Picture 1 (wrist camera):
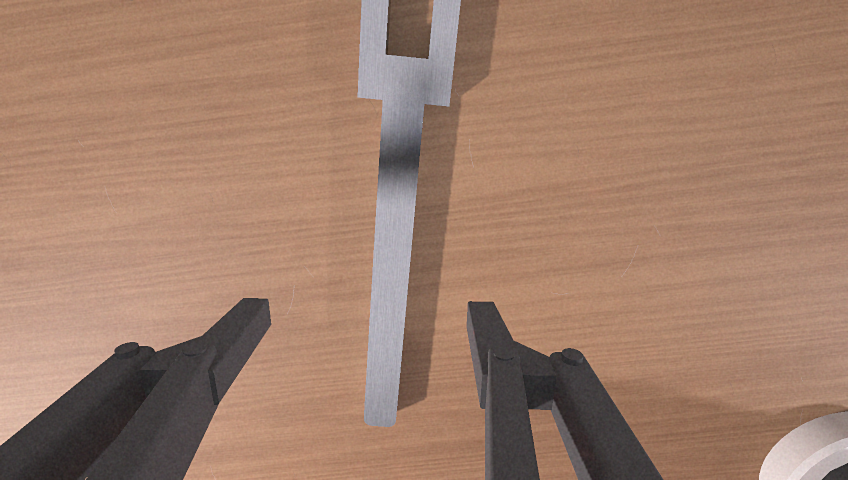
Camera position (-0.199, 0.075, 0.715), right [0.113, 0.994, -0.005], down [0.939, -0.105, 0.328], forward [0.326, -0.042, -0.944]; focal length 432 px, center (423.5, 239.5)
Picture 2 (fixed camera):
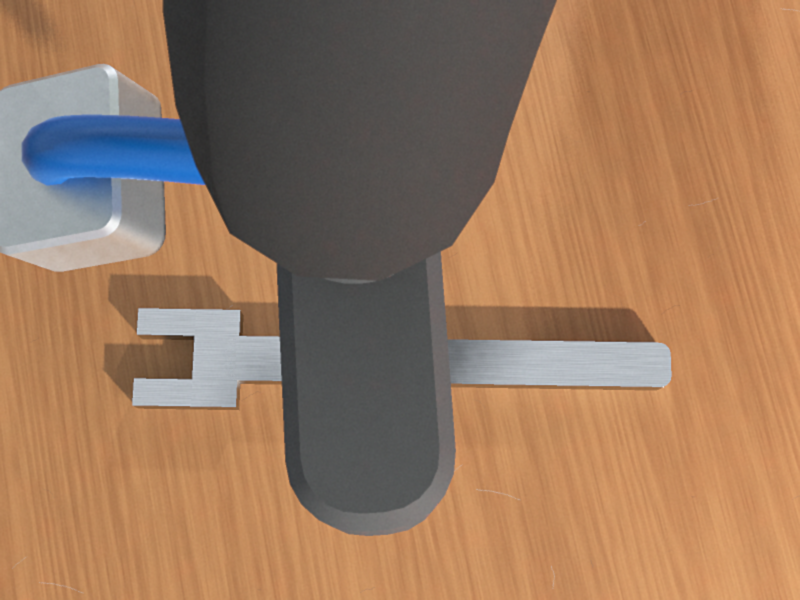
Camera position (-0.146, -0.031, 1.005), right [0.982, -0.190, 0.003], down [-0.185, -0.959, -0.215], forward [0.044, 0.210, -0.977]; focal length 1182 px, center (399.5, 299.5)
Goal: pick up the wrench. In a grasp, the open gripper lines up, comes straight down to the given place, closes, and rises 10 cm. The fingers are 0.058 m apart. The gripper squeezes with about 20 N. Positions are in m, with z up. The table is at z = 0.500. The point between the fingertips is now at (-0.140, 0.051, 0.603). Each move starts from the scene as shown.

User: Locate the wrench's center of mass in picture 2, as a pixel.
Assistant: (378, 362)

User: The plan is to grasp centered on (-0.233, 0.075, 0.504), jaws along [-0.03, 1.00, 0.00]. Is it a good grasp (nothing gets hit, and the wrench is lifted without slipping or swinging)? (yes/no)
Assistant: no

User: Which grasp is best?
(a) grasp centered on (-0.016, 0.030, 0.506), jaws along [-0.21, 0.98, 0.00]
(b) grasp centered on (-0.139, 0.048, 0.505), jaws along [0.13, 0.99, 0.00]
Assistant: (b)
